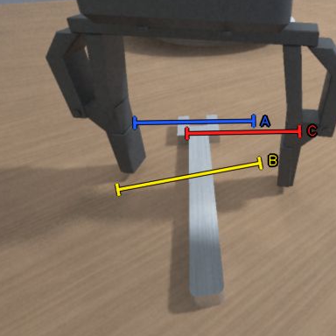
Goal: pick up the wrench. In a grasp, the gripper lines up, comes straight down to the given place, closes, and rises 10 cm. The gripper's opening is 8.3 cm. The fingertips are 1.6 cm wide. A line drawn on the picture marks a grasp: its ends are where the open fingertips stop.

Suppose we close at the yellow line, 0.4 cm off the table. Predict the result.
It's held firmly, and lifts cleanly.
